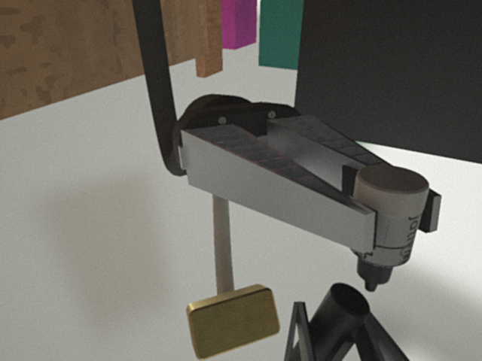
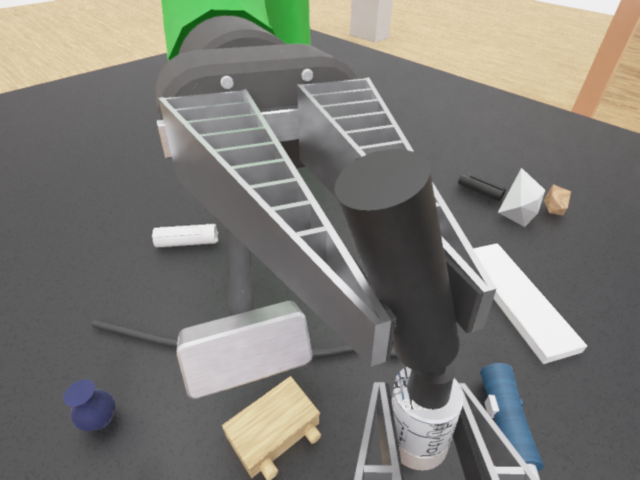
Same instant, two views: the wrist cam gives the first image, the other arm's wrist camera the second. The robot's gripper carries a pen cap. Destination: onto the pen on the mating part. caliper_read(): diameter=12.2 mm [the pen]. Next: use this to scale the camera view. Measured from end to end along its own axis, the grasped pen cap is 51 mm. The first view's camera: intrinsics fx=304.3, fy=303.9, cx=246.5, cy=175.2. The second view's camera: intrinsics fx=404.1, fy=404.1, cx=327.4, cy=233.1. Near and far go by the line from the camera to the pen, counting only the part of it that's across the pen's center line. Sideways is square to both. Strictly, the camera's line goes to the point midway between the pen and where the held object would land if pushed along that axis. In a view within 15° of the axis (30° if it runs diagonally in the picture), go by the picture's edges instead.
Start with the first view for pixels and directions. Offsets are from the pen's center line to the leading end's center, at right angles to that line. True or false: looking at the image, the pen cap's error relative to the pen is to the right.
False
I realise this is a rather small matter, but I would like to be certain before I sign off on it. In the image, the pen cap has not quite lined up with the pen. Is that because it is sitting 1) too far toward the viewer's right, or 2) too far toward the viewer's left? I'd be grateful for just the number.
2
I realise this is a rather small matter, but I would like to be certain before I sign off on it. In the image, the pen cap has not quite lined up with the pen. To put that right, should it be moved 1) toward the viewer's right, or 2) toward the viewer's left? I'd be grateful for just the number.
1
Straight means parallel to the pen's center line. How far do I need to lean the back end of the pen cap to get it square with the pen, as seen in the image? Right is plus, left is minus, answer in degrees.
18.0°
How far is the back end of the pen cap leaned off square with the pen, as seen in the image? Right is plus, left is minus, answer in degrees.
-18.0°
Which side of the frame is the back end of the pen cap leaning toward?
Left
